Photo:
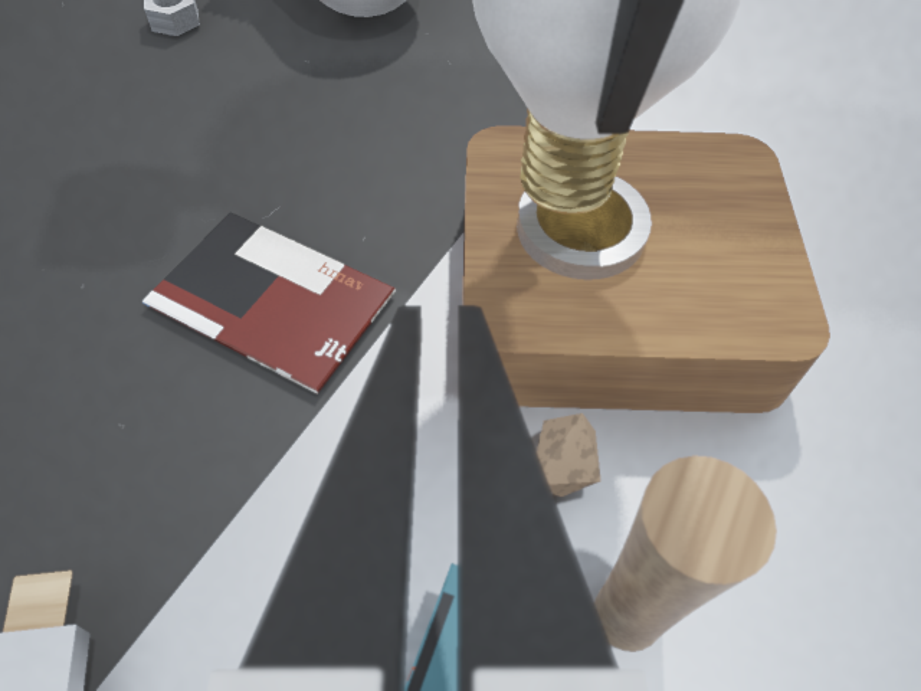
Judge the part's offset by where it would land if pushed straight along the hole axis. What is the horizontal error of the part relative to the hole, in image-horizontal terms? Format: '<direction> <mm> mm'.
left 6.9 mm
